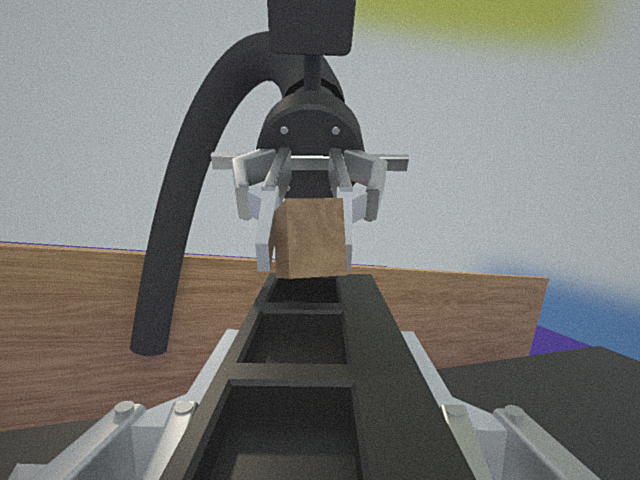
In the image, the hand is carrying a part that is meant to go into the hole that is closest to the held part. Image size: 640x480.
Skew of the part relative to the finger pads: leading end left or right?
right
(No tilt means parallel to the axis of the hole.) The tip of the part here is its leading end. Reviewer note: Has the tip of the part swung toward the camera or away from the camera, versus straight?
The tip has swung 13° toward the camera.
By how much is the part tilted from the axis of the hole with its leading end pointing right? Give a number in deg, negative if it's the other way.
+3
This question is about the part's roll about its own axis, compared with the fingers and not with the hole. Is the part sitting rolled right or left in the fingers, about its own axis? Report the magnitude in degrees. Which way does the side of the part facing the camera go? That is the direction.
14° right
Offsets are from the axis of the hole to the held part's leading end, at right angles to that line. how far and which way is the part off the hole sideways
1.7 mm right
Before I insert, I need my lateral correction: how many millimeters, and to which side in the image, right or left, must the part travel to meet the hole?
1.7 mm, left
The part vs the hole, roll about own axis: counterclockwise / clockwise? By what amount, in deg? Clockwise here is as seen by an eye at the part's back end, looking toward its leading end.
15° counterclockwise
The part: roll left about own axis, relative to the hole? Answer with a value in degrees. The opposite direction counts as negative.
-15
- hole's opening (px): x=305, y=287
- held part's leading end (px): x=308, y=276
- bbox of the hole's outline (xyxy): [266, 275, 339, 302]
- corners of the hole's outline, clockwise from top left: x=278, y=275, x=335, y=276, x=339, y=302, x=266, y=301
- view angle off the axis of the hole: 75°
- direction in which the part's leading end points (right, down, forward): [0.05, 1.00, -0.07]
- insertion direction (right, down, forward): [-0.01, 0.99, 0.15]
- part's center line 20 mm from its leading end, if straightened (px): x=309, y=236
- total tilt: 13°
